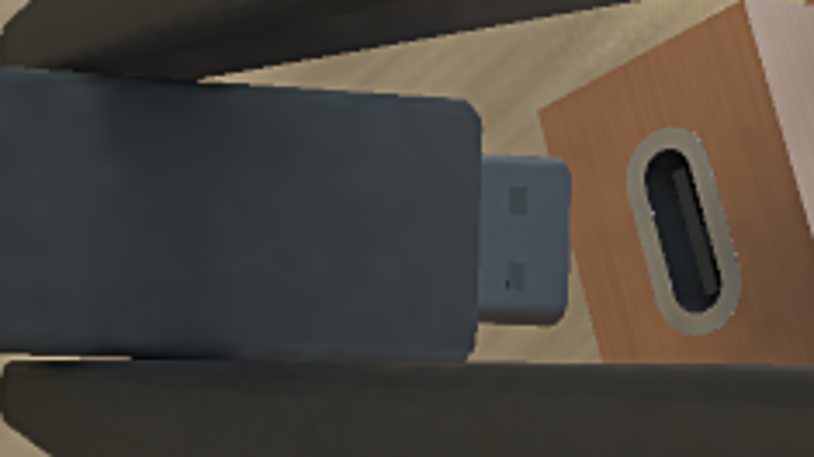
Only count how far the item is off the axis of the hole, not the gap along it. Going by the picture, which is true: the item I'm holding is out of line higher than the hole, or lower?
lower
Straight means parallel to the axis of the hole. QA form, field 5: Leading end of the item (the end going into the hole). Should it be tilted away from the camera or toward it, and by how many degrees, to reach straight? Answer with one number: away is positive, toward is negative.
2°
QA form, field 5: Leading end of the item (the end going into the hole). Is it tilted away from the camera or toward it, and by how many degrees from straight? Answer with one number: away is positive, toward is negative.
-2°
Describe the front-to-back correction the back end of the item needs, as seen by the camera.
Leaning toward the camera
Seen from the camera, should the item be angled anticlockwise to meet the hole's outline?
Yes
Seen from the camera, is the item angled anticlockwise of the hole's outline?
No
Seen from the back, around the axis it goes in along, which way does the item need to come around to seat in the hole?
Counterclockwise
